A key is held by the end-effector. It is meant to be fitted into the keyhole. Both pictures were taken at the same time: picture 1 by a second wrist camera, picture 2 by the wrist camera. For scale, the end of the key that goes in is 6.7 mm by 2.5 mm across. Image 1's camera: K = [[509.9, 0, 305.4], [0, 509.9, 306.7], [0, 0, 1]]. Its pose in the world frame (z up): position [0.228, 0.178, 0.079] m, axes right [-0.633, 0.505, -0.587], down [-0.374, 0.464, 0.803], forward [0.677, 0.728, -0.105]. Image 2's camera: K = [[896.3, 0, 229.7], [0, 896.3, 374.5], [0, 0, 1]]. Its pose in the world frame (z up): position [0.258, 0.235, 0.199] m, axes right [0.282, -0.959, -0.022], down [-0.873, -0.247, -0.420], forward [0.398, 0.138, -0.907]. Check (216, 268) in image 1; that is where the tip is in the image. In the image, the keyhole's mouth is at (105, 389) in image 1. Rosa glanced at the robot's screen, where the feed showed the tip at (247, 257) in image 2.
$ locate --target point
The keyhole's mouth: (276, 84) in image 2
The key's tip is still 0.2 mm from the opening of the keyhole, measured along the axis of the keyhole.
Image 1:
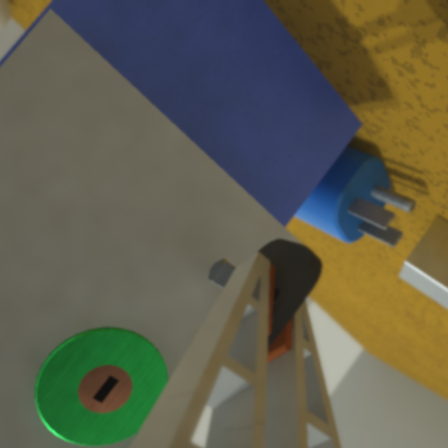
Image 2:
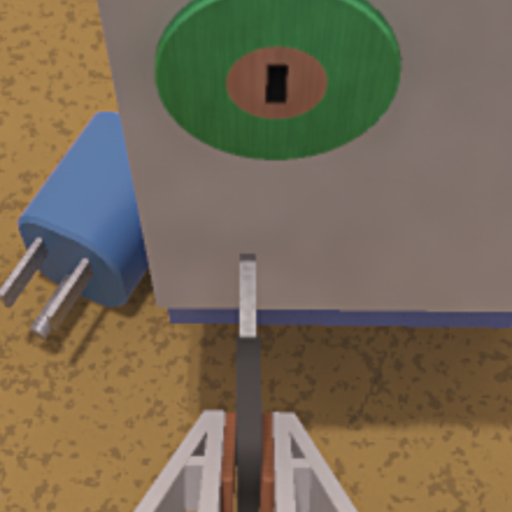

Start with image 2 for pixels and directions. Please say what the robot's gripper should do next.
Shift the key 3.8 mm right and 40.5 mm to the near side. Then slide it straight in.
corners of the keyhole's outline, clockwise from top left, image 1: (109, 375), (119, 380), (101, 403), (92, 398)
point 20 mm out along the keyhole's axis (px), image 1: (120, 424)
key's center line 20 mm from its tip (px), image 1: (244, 283)
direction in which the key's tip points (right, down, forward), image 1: [-0.47, -0.23, 0.85]
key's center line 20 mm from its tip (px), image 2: (247, 364)
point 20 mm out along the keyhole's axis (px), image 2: (275, 215)
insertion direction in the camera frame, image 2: [0.03, -0.91, 0.42]
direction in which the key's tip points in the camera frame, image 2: [0.01, -0.91, 0.42]
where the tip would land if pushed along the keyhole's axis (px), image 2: (247, 256)
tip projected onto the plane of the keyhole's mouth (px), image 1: (215, 268)
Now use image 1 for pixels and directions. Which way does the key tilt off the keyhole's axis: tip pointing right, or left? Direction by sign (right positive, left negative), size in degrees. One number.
1
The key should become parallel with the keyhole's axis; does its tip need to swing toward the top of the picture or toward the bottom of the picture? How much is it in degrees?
1° up
